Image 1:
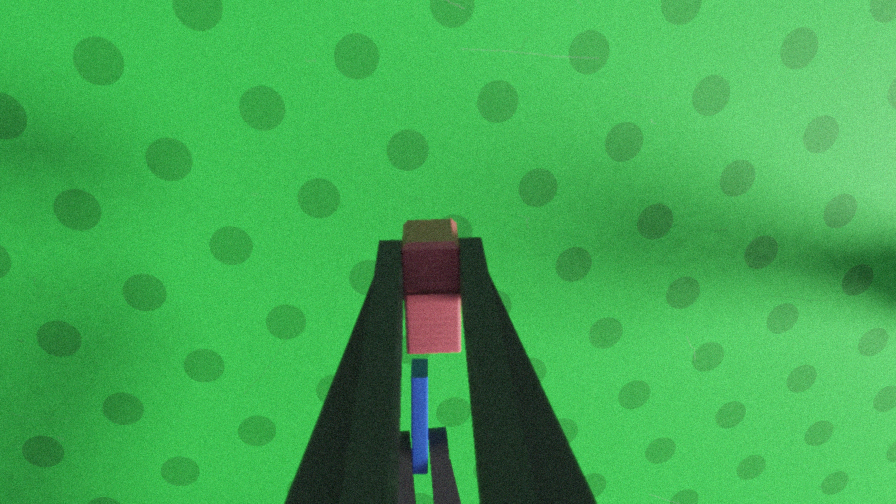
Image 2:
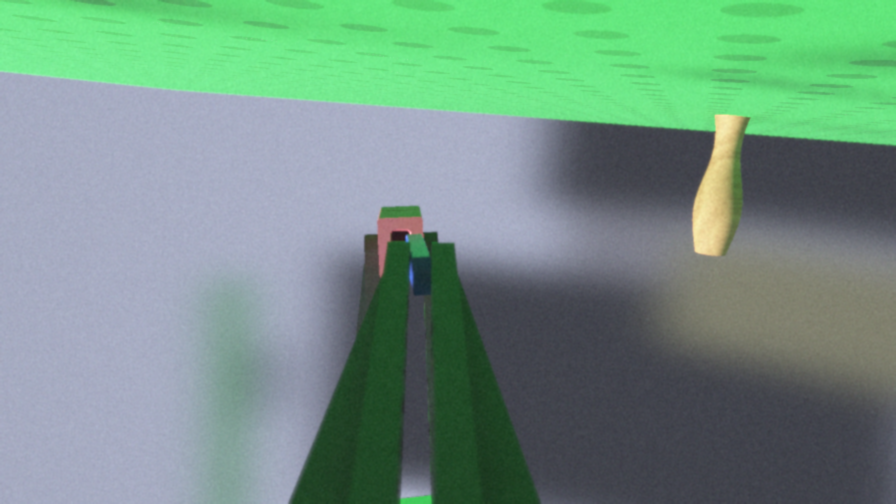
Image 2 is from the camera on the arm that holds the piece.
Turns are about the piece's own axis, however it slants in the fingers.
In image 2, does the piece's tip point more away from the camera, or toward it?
away

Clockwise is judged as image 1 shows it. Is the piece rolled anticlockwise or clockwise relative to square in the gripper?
clockwise

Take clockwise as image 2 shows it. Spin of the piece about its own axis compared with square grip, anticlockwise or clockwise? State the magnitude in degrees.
anticlockwise, 4°
